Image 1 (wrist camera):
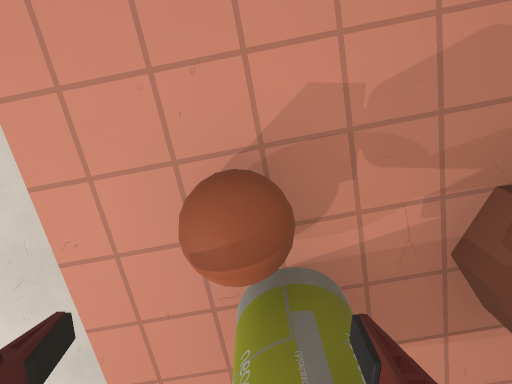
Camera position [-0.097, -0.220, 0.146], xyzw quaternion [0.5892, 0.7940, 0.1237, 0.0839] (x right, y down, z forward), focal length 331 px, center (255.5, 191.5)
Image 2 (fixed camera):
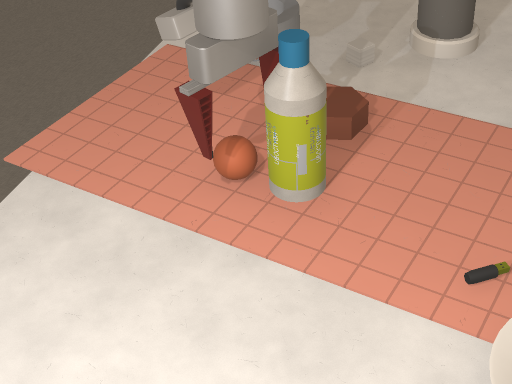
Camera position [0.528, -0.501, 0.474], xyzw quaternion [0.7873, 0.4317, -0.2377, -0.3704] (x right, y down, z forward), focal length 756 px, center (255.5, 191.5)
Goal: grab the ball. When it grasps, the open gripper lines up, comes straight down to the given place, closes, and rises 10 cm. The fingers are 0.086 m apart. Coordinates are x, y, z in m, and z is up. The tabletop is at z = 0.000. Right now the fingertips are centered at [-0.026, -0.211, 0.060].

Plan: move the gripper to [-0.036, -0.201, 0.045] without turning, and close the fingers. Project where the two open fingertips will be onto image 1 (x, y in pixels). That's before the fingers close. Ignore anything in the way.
[128, 280] and [375, 283]

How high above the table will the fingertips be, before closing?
0.045 m

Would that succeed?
No.

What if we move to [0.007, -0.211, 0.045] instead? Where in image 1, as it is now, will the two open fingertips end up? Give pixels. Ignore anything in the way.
[81, 369] and [307, 370]
